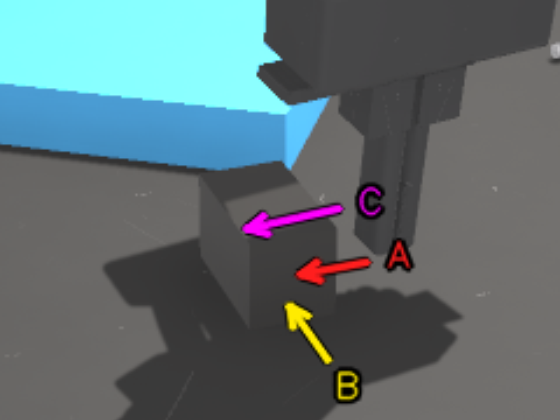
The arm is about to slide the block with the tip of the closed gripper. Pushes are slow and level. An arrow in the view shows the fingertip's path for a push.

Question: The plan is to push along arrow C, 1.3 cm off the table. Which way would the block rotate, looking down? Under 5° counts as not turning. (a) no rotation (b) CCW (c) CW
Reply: b
